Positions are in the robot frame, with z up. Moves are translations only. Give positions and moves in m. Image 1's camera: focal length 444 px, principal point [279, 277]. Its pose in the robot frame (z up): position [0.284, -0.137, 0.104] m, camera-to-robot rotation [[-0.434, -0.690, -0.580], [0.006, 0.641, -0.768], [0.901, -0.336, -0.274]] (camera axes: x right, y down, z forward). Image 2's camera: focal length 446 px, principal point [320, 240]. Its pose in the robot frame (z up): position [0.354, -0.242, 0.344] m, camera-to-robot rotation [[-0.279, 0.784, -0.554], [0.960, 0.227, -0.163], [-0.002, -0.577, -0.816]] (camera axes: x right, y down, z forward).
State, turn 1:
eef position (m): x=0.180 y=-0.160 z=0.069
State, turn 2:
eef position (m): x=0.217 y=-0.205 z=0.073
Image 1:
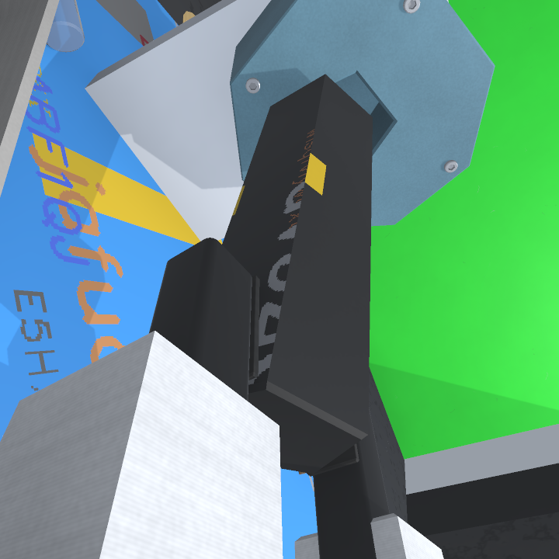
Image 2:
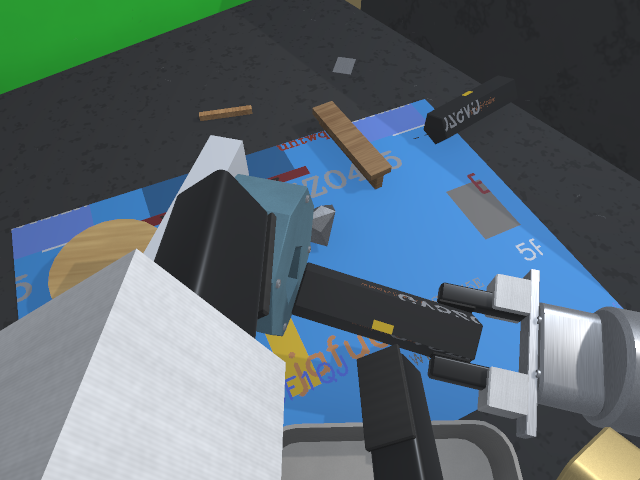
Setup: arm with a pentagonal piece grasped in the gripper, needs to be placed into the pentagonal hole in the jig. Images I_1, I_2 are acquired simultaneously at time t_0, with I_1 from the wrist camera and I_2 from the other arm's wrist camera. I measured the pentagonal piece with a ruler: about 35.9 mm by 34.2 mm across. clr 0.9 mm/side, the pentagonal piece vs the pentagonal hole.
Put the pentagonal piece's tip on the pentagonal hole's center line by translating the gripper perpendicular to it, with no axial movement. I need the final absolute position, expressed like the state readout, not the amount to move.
x=0.210 y=-0.205 z=0.079
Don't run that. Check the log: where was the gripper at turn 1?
x=0.180 y=-0.160 z=0.069
